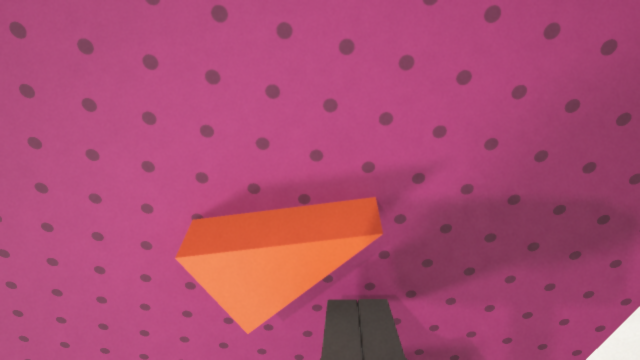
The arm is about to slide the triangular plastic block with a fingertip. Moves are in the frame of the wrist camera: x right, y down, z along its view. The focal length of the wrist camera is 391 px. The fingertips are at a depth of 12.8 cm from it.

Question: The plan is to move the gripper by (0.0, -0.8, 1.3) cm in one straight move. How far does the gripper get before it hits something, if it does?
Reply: About 1.0 cm
